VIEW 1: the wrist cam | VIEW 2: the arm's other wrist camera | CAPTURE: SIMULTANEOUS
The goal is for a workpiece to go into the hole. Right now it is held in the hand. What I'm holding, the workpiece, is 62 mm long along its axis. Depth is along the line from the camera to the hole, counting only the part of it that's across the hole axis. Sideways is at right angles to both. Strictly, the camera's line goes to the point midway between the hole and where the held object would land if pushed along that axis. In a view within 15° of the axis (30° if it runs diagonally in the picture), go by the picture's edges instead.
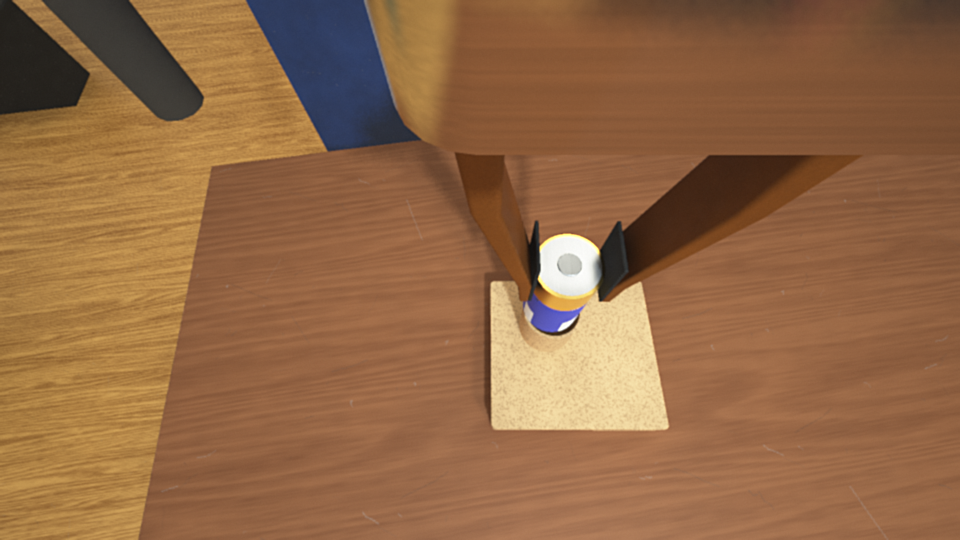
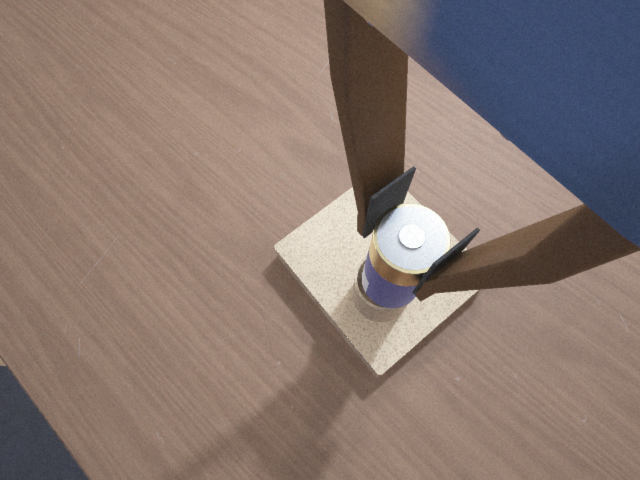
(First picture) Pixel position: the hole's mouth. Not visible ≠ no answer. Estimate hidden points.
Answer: [553, 309]
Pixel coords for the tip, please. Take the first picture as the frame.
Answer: [549, 305]
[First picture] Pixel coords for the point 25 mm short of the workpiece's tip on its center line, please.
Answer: [556, 291]
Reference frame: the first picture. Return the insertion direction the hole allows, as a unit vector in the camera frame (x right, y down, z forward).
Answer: [0.02, 0.42, 0.91]
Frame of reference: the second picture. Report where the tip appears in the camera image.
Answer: [390, 279]
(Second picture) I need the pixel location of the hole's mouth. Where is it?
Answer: [385, 279]
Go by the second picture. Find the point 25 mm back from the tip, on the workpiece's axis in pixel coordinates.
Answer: [398, 265]
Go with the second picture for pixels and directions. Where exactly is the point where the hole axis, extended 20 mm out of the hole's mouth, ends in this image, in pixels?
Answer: [389, 269]
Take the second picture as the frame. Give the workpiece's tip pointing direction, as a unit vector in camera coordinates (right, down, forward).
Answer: [0.02, 0.39, 0.92]
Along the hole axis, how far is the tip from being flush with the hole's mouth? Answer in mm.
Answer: 7.9 mm
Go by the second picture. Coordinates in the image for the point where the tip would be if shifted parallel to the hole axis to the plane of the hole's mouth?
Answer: [389, 283]
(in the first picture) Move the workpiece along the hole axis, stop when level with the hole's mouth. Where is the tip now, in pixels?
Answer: [548, 309]
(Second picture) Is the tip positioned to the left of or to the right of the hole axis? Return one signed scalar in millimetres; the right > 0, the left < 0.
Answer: 2.7
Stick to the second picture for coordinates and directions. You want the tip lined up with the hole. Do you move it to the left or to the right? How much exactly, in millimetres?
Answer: left, 2.7 mm
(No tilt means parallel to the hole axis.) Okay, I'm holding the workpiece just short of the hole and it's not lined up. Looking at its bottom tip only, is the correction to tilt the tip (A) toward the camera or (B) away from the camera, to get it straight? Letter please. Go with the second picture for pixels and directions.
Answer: B
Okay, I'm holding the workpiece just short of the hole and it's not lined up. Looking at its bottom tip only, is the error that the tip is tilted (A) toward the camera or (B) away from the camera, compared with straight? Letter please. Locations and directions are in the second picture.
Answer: A
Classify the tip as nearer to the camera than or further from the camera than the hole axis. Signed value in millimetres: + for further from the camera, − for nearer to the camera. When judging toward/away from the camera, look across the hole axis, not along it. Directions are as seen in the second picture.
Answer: -1.6
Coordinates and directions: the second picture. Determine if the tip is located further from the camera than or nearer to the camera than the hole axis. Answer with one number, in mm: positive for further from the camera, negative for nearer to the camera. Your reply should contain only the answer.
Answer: -1.6
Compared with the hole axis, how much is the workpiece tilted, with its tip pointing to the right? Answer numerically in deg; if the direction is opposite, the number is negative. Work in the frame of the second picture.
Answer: -1
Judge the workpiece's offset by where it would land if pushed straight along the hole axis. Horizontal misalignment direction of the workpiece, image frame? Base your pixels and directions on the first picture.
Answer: left
